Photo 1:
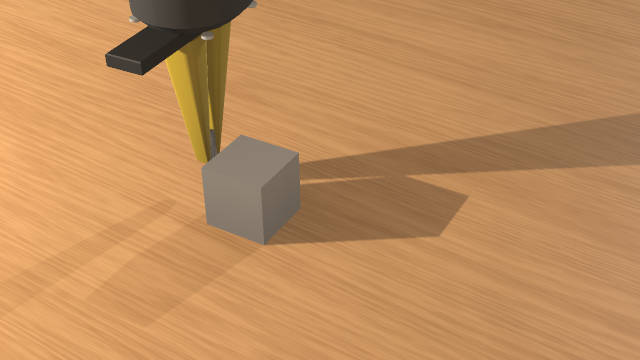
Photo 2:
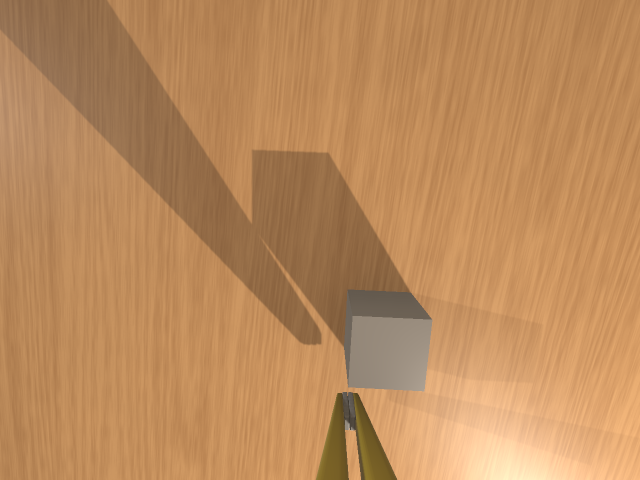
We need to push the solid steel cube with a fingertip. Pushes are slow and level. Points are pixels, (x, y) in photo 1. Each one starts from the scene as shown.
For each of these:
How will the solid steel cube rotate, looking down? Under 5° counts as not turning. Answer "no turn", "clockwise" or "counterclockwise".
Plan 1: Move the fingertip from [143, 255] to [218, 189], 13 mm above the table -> clockwise
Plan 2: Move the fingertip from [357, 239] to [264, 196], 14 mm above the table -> no turn
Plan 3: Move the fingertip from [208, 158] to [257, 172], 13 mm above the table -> clockwise
